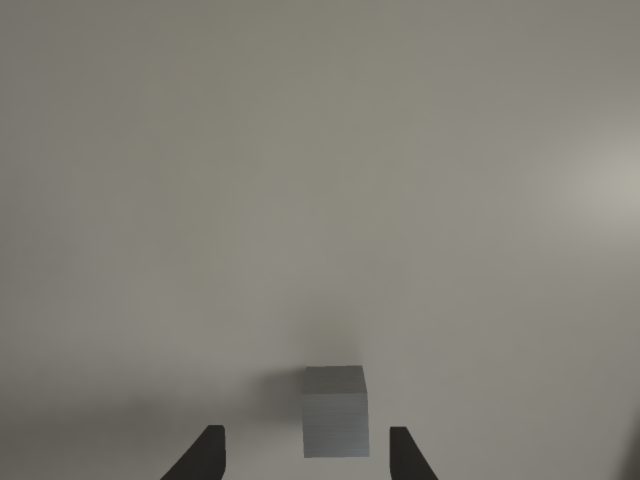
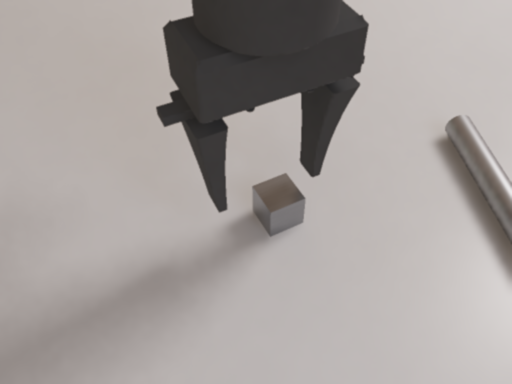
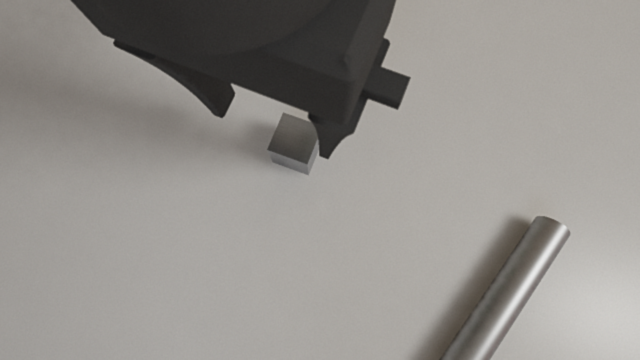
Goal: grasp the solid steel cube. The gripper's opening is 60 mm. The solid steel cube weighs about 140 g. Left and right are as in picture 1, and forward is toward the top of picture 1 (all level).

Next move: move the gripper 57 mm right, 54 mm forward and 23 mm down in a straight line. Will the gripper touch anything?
No
